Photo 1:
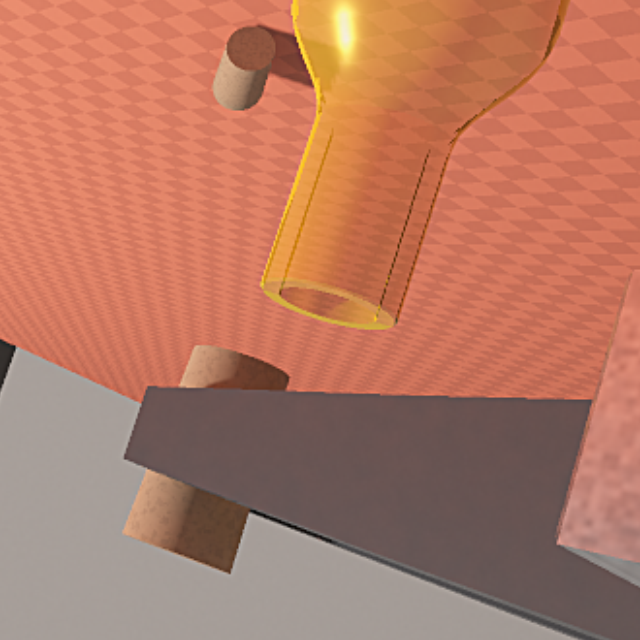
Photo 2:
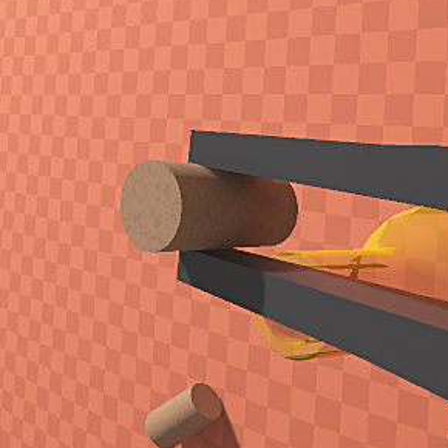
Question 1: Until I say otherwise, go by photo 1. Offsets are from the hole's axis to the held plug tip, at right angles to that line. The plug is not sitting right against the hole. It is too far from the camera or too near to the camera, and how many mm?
Too near to the camera, by 19.3 mm.
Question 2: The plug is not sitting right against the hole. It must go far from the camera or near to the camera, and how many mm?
Far from the camera, by 19.3 mm.
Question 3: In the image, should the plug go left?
No
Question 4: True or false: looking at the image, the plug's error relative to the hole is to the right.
False
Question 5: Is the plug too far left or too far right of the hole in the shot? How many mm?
Left, 9.1 mm
